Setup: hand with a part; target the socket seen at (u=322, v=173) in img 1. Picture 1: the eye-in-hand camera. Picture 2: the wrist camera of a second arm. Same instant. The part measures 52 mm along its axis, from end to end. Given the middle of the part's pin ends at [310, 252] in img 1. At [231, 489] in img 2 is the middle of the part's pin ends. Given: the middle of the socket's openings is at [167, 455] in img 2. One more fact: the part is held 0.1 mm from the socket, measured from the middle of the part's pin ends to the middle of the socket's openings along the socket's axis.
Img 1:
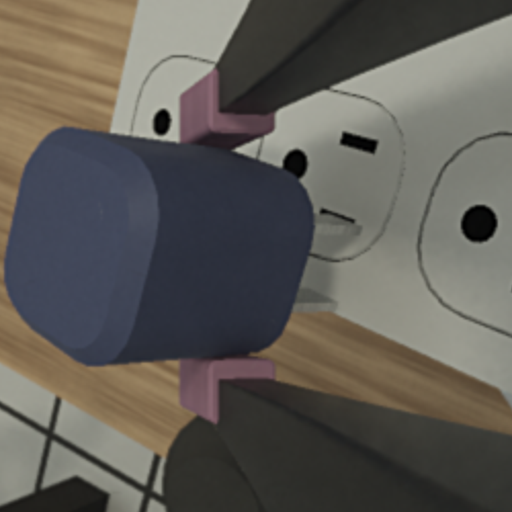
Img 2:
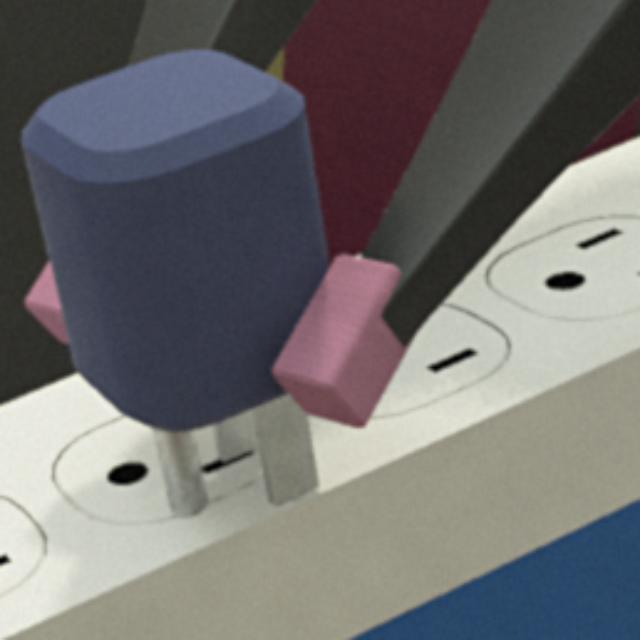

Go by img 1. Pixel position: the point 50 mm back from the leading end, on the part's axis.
[71, 244]
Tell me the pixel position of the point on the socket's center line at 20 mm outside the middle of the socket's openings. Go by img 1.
[240, 163]
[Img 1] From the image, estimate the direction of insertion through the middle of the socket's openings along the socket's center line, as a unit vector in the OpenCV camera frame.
[0.75, 0.00, 0.66]
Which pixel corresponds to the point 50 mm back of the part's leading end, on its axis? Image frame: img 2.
[158, 112]
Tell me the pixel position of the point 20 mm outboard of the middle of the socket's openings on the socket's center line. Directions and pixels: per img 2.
[138, 319]
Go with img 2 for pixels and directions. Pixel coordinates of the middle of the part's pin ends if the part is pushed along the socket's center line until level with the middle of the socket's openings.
[232, 490]
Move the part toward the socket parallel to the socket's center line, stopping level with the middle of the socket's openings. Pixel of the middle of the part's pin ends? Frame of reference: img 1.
[311, 252]
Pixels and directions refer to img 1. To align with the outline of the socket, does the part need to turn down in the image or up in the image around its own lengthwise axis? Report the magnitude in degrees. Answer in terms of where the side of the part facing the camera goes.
up, 1°
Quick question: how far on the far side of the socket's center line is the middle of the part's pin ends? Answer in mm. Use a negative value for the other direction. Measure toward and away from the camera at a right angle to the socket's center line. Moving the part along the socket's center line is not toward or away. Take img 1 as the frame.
1
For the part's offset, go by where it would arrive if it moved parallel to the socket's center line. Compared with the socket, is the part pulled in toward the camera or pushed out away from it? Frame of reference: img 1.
Pushed out
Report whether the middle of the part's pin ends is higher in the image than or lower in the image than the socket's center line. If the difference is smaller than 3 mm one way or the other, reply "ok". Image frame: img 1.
lower
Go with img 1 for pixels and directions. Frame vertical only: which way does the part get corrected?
Toward the top
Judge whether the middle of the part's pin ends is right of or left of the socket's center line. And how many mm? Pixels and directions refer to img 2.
right, 7 mm
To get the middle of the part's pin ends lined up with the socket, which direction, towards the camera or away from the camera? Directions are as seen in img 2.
away
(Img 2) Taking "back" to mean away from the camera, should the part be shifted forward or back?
back
